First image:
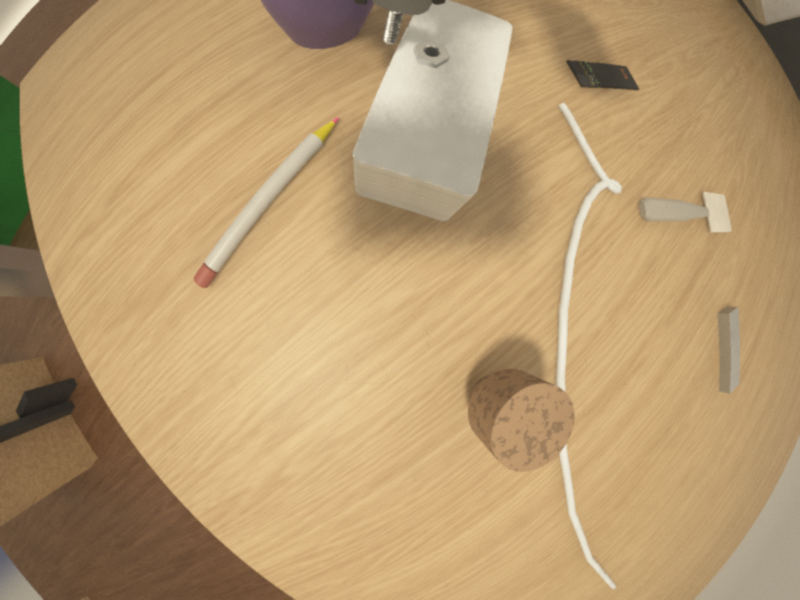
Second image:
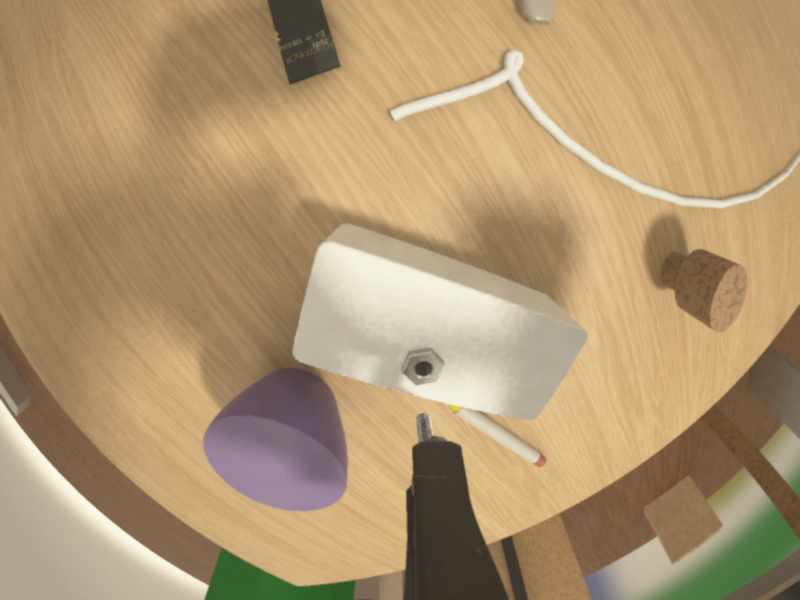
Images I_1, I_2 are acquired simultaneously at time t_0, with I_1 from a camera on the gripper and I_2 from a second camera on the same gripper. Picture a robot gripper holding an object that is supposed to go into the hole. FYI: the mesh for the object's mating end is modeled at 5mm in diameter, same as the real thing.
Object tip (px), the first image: (389, 40)
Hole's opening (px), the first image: (432, 51)
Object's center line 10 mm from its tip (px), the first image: (393, 21)
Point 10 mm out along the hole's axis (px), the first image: (437, 33)
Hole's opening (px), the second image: (423, 369)
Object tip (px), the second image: (423, 418)
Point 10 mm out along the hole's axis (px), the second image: (426, 388)
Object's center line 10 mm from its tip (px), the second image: (425, 437)
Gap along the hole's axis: 5.2 mm
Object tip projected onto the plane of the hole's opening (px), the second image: (422, 408)
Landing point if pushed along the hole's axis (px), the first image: (388, 49)

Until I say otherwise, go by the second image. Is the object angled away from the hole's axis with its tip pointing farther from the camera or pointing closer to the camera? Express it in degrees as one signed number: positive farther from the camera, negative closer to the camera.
3.0

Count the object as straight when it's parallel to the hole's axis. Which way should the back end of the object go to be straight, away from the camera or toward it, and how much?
Away from the camera, 3.0 degrees.

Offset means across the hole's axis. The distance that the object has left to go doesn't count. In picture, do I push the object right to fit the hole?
Yes

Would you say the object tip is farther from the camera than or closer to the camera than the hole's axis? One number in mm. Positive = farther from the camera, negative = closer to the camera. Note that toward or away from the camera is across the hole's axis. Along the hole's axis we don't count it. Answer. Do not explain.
16.3

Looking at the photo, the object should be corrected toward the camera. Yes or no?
Yes

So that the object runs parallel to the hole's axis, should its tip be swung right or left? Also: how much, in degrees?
0.5° right
